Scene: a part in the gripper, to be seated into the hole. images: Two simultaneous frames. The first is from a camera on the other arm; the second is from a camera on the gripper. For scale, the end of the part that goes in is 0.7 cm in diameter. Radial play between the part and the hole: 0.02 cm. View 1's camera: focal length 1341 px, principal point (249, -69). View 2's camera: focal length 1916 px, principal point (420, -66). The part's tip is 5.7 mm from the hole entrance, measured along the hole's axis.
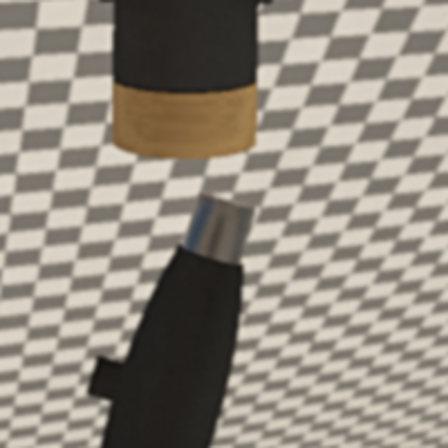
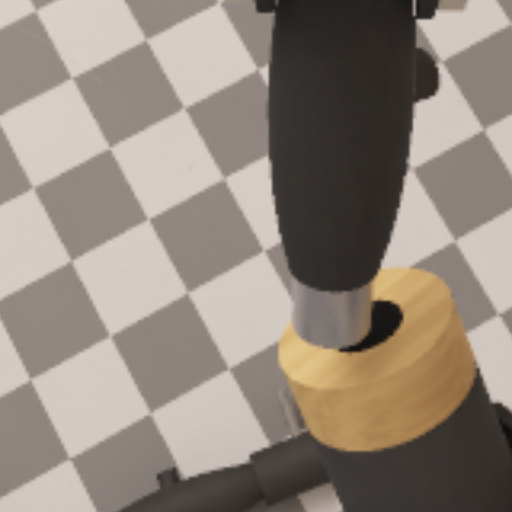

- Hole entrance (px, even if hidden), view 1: (184, 141)
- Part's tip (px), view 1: (227, 200)
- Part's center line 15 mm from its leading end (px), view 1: (188, 330)
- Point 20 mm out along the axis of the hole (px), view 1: (182, 307)
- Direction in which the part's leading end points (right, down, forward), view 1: [0.29, -0.95, 0.15]
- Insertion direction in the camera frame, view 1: [0.02, -1.00, -0.09]
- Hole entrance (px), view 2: (365, 325)
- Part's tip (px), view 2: (331, 325)
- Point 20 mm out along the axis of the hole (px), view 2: (293, 149)
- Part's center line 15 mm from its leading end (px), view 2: (337, 180)
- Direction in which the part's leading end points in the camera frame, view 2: [-0.06, 0.90, 0.42]
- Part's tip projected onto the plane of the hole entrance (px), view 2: (351, 374)
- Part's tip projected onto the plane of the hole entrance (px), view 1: (228, 151)
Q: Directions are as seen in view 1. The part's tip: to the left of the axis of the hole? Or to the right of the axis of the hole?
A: Right
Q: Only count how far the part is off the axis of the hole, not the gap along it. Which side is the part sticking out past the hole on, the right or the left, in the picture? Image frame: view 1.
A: right
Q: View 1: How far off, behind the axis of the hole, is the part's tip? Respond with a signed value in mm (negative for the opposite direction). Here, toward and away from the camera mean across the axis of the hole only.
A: -4.5
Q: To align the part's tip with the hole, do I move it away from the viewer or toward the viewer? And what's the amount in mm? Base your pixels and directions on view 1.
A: 4.5 mm away
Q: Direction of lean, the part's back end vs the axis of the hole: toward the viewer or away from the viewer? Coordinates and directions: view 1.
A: Toward
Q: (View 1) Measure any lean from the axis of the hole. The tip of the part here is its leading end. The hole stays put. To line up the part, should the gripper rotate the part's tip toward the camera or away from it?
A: Rotate the tip 13° toward the camera.
